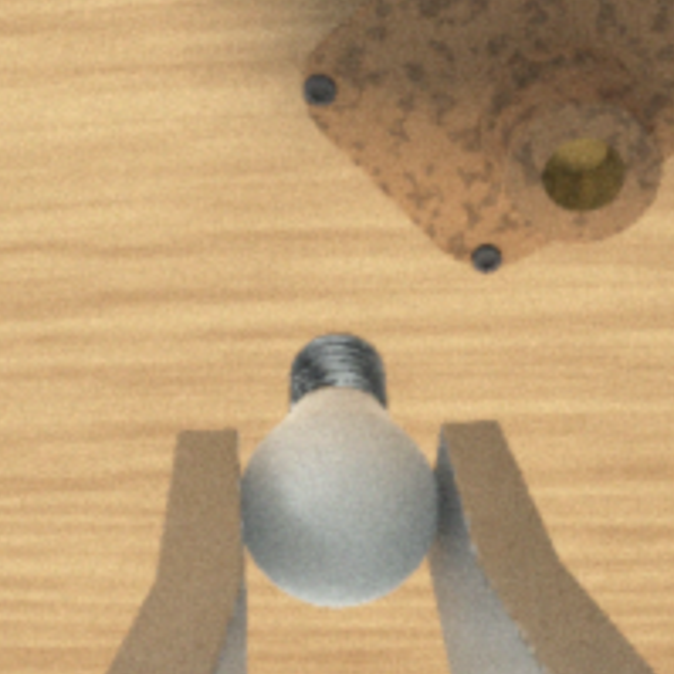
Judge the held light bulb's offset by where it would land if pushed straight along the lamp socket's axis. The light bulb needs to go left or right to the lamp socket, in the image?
Right
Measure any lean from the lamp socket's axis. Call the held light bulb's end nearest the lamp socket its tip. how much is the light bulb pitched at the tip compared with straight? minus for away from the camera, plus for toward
-3.4°
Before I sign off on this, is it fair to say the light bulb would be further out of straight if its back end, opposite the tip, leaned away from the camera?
No
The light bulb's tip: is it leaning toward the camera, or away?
away
